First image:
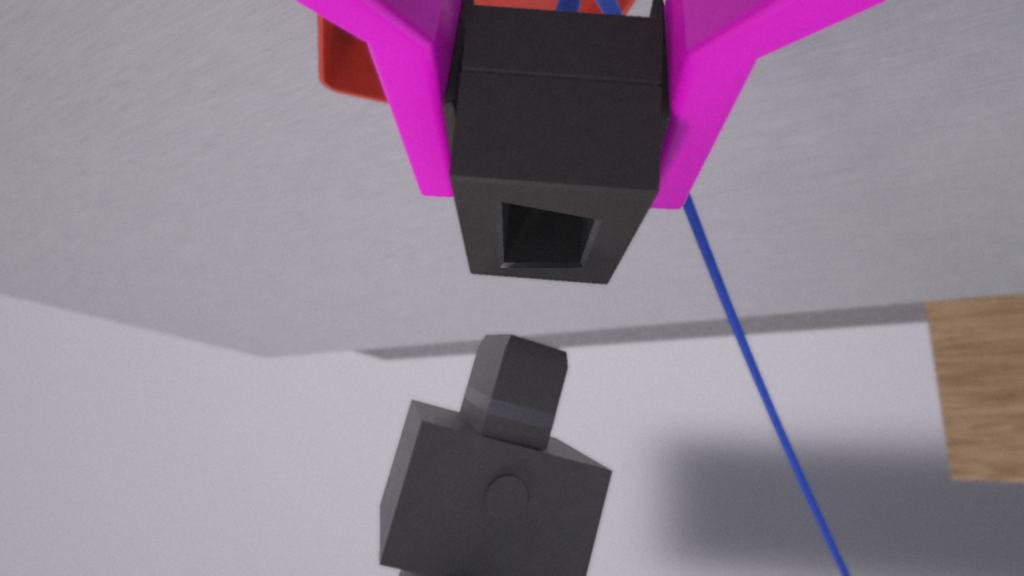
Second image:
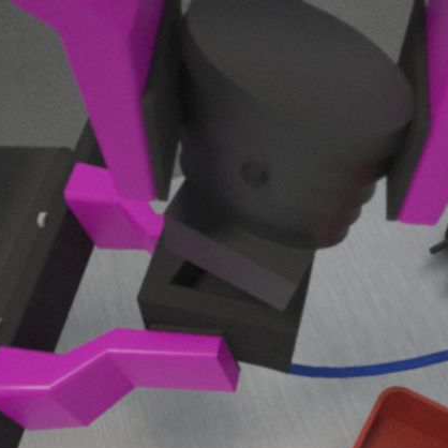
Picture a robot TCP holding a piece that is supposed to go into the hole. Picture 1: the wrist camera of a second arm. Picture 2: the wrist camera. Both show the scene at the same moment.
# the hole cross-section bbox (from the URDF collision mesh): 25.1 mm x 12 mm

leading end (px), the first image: (524, 342)
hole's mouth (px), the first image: (544, 242)
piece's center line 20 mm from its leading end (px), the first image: (486, 481)
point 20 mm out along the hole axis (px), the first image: (534, 385)
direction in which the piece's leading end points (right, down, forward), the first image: [0.27, -0.95, 0.13]
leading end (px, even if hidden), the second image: (248, 250)
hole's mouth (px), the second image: (228, 271)
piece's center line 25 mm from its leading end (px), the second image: (261, 201)
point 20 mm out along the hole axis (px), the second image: (227, 221)
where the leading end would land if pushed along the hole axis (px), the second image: (247, 282)
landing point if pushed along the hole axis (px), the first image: (531, 253)
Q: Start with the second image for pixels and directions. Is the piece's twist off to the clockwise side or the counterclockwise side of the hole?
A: clockwise
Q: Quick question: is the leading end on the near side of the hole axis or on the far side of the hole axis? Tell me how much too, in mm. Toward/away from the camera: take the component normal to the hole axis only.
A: near side, 3 mm
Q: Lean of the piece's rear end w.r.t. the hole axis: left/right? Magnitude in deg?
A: right, 5°
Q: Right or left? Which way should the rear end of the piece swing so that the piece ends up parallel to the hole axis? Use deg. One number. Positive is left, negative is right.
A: +5
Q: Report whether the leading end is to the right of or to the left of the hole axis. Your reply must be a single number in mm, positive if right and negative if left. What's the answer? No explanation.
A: +4
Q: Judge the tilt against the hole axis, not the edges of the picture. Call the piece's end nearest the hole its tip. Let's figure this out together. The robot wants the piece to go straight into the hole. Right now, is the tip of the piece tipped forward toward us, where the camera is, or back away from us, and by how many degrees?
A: Back away from us, 13 degrees.
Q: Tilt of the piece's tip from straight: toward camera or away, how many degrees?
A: Away, 13°
